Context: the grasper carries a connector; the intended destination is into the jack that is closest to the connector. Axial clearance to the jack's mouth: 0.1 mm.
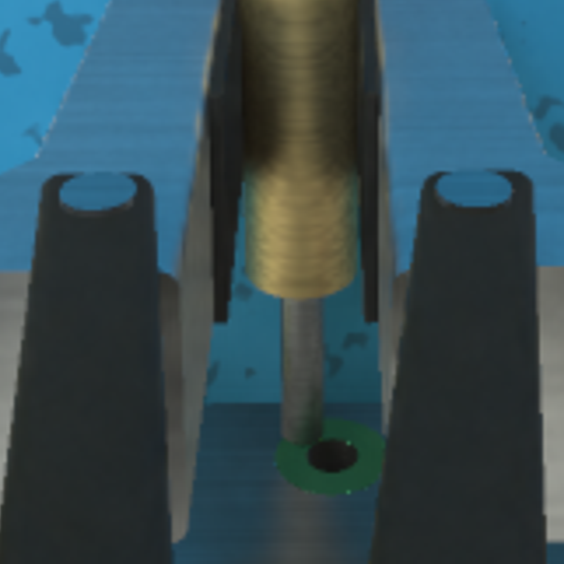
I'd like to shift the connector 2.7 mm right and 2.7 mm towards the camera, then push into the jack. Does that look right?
Yes. It's already straight, so go ahead.
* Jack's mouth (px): (332, 455)
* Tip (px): (303, 436)
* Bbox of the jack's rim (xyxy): [306, 439, 358, 473]
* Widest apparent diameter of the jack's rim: 51 px
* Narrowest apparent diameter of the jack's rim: 34 px
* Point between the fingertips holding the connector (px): (300, 61)
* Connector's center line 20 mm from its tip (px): (301, 247)
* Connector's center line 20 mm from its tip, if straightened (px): (301, 247)
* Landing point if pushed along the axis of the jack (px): (303, 437)
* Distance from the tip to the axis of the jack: 3.8 mm
